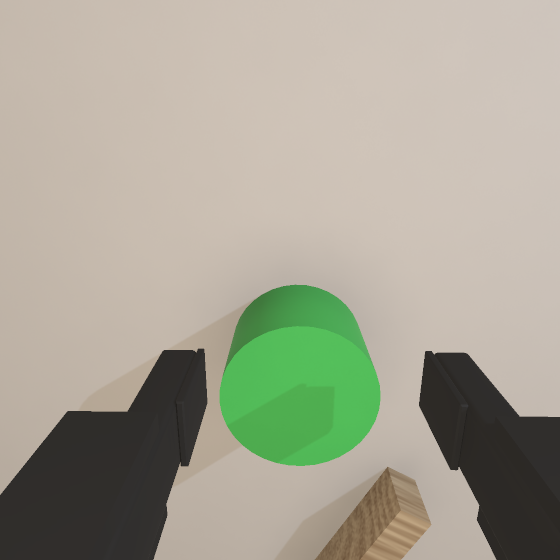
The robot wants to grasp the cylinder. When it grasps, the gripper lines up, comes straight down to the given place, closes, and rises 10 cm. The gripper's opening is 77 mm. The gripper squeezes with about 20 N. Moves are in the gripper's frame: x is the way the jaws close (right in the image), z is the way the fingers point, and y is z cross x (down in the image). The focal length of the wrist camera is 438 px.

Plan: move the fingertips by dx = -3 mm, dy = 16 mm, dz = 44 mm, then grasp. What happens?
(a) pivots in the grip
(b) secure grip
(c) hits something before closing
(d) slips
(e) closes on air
b

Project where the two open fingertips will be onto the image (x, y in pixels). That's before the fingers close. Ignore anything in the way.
(217, 357) and (382, 359)

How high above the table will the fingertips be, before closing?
32 mm

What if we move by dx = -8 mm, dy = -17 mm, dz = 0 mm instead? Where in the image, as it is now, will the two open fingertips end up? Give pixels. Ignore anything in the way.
(179, 331) and (402, 333)

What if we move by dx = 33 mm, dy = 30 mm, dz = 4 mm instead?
(295, 439) and (495, 442)

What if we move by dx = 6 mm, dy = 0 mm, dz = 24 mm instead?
(230, 346) and (419, 348)
